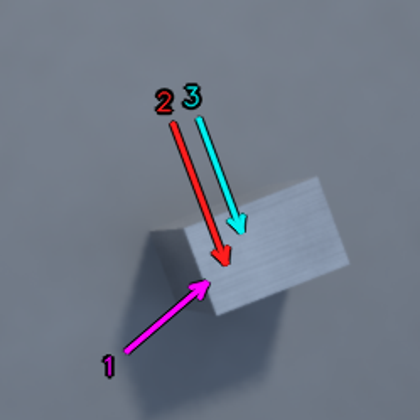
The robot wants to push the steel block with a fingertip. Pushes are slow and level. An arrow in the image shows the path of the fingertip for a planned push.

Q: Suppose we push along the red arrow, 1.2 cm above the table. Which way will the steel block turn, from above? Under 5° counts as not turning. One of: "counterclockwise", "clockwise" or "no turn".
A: counterclockwise
